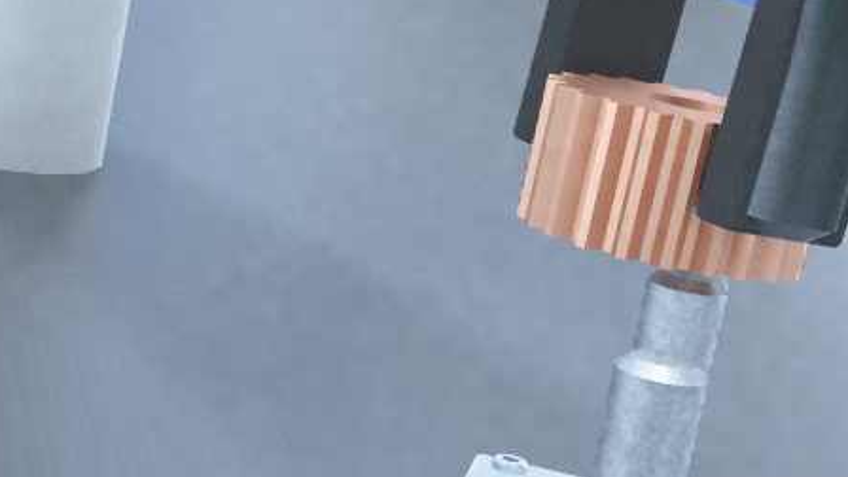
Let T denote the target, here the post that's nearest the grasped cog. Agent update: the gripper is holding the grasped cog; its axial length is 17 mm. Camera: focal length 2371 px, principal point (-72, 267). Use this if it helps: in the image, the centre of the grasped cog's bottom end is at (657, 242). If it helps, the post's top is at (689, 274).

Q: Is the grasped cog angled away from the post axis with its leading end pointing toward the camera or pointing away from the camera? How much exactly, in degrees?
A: Toward, 1°
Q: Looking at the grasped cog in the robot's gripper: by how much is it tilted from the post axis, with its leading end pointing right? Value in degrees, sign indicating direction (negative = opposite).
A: -1
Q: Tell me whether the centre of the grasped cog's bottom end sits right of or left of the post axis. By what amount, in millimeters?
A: Left, 4.3 mm
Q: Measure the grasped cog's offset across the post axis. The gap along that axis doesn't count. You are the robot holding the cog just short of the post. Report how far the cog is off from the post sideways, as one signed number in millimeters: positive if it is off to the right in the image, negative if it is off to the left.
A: -4.3 mm
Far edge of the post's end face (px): (690, 269)
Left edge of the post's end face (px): (661, 268)
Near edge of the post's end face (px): (688, 279)
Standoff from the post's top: 3.1 mm
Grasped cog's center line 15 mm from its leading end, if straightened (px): (685, 116)
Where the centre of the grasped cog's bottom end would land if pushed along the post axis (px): (651, 268)
